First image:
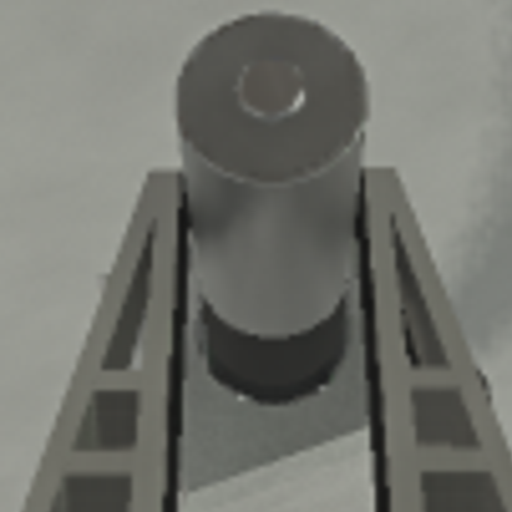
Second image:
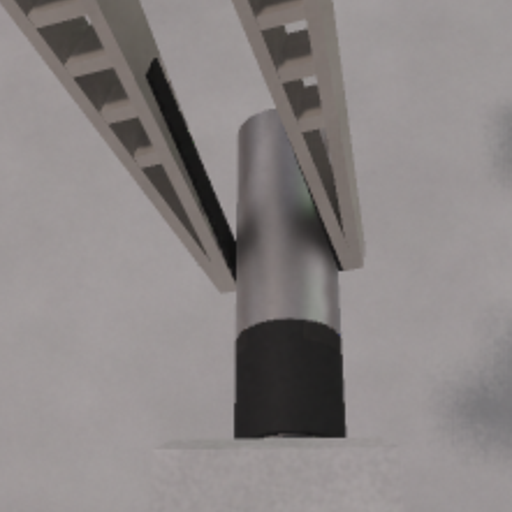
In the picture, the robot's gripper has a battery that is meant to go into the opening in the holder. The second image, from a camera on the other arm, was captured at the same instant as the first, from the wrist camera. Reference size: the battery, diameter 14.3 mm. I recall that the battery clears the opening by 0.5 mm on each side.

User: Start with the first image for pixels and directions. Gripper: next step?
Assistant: It's lined up and straight, so slide it straight in.
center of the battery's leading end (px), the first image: [274, 318]
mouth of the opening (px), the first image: [274, 328]
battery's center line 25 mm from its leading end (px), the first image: [272, 224]
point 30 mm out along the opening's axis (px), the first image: [272, 216]
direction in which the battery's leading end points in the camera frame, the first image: [0.02, 0.47, 0.88]
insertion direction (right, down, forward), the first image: [0.02, 0.47, 0.88]
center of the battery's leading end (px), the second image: [290, 454]
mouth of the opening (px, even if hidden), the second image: [290, 476]
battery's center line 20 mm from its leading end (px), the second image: [287, 311]
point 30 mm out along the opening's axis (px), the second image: [286, 265]
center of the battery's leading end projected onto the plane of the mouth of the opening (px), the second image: [290, 476]
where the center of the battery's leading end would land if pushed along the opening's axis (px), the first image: [274, 327]
